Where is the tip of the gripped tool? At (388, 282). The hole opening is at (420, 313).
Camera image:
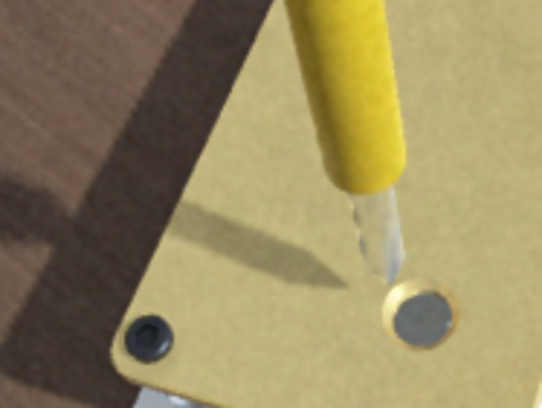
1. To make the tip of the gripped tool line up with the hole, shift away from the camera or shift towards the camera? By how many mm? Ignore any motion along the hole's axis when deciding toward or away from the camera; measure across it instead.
2.3 mm towards
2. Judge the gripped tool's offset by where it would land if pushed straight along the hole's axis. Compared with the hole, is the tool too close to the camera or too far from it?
Too far
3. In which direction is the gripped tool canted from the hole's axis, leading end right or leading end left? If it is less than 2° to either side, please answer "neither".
Left
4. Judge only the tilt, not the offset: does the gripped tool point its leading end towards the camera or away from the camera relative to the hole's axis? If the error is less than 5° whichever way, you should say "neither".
neither
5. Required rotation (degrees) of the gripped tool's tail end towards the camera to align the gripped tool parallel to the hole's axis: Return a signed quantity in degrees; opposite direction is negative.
-1
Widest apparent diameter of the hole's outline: 61 px
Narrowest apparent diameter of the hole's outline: 57 px
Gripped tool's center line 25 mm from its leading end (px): (371, 196)
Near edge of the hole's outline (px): (429, 341)
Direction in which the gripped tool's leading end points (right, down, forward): [0.06, 0.59, 0.81]
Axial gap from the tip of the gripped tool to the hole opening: 7.6 mm
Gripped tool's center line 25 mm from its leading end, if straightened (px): (359, 196)
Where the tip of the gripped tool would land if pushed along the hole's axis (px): (396, 305)
